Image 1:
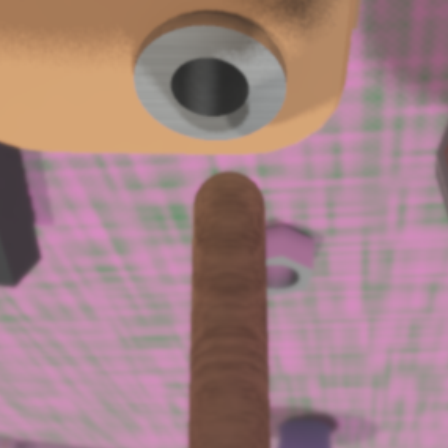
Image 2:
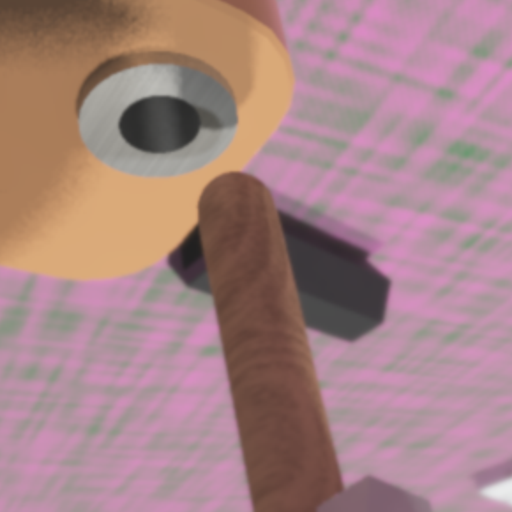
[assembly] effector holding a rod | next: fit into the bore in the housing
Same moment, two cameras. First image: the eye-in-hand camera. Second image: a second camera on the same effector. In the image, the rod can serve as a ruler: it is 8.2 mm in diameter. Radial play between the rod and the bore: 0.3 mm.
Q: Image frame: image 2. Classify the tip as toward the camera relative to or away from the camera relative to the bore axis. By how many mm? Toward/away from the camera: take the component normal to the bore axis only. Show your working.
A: Image 2: tip at [230, 182], bore at [160, 125]
Image 1: tip at [229, 180], bore at [209, 88]
Let g be the gap along the axis, d the offset away from image 2's camera, and s the offset to the right in image 2
s ≈ 6.4 mm
In image 2 it looks 6.4 mm out along the axis: 0.73 g + 0.69 d - 0.03 s = 6.4
In image 1 it looks 3.1 mm across the axis (right is positive): -0.73 d + 0.68 s = 3.1
Solving: g = 7.4 mm, d = 1.7 mm
Answer: 1.7 mm away
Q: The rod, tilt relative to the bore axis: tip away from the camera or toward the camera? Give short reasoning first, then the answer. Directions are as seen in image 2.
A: Tip at [230, 182]
30 mm back along its center line: [284, 432]
If it were straight, that would be at [276, 441]
The difference has a component of 6.7 px toward the camera
At about 4.21 px/mm, that's 6.7 / 4.21 = 1.6 mm
Its back end leans asin(1.6 / 30) = 3° that way, so its tip points away from the camera
Answer: Away
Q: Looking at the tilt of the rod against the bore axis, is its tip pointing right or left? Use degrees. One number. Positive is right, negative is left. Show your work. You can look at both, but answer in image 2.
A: Tip at [230, 182]
30 mm back along its center line: [284, 432]
If it were straight, that would be at [276, 441]
The difference has a component of 8.6 px right
At about 11.09 px/mm, that's 8.6 / 11.09 = 0.8 mm
Its back end leans asin(0.8 / 30) = 2° that way, so its tip points left
Answer: -2
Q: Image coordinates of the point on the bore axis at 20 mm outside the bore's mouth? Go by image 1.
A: [196, 242]
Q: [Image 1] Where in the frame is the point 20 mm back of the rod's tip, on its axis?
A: [229, 336]
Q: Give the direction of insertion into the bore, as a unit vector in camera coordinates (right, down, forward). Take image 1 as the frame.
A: [0.06, -0.92, 0.38]
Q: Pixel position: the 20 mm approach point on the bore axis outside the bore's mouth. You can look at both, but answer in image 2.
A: [181, 281]
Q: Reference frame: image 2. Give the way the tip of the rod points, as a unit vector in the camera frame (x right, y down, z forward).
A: [-0.21, -0.86, 0.47]
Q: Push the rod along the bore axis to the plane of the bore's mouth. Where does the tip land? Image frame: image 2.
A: [220, 129]
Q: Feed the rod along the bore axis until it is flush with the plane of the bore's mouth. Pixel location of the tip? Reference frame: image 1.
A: [232, 128]
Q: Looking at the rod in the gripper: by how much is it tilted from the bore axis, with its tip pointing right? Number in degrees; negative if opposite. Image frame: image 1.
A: -3
